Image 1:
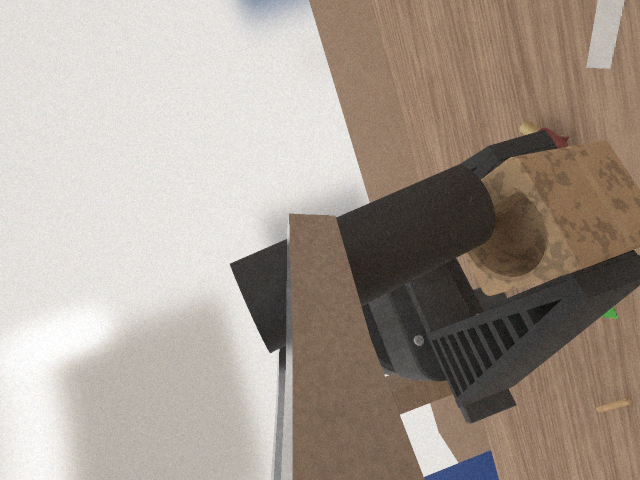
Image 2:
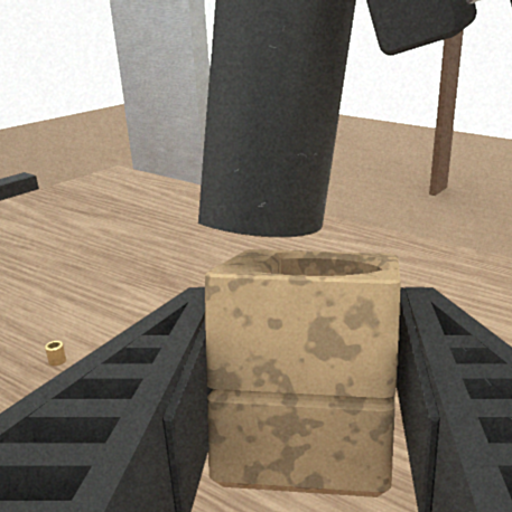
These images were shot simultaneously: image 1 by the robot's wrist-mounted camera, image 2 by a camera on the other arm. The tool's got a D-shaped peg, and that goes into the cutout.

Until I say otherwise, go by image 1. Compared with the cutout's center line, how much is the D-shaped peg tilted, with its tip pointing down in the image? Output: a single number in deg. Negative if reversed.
-10.0

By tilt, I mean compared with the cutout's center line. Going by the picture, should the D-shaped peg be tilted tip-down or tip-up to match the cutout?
tip-down

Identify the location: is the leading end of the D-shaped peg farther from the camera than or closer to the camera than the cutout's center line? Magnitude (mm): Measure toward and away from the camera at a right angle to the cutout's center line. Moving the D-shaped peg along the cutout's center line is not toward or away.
2.5 mm farther

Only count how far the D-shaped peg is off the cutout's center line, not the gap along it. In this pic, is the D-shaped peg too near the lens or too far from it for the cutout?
Too far

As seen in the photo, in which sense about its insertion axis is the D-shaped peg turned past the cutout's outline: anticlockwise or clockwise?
anticlockwise

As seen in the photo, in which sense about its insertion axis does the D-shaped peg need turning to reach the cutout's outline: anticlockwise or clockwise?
clockwise

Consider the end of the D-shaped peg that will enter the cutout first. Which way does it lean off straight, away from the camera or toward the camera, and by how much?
Toward the camera, 6.4°

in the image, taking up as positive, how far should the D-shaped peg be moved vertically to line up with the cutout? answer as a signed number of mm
-9.0 mm

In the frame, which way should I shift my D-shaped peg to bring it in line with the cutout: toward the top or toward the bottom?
bottom
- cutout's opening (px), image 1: (497, 233)
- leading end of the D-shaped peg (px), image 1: (457, 205)
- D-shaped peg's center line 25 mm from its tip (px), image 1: (369, 246)
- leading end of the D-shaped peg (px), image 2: (252, 215)
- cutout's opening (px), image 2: (311, 262)
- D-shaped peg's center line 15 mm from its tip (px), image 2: (263, 115)
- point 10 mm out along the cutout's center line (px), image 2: (312, 197)
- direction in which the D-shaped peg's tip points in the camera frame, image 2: [-0.15, 0.93, 0.35]
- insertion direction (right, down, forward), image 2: [-0.02, 0.98, 0.20]
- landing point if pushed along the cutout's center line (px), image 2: (252, 260)
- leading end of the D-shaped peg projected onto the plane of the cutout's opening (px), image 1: (479, 200)

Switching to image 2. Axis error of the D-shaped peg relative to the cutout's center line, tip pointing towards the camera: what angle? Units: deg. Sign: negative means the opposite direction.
-9.8
